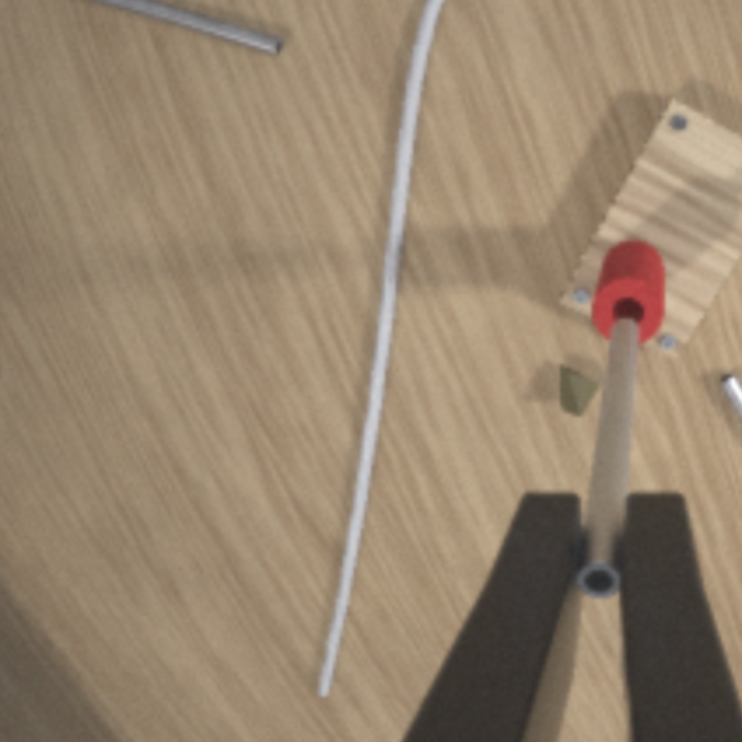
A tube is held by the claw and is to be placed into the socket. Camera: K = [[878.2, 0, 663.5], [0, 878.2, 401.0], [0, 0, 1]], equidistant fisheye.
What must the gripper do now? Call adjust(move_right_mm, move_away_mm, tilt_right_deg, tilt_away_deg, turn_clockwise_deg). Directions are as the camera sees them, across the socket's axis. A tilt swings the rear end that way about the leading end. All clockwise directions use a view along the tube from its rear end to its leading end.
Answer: adjust(0.1, 0.3, 0, 0, 0)
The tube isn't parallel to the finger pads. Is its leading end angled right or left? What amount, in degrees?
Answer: 0°
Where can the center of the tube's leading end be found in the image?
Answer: [625, 330]
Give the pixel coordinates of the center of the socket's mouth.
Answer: [627, 312]
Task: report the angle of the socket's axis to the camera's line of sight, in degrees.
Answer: 19
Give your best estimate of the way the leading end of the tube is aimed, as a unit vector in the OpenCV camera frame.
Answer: [0.00, -0.42, 0.91]
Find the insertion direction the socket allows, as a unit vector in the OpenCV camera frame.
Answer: [0.00, -0.42, 0.91]
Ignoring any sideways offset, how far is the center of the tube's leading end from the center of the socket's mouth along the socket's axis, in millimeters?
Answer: Hard to tell from this far: roughly 6 to 31 mm. A closer look would help.
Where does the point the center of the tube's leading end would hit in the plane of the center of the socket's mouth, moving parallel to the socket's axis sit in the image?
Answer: [627, 311]
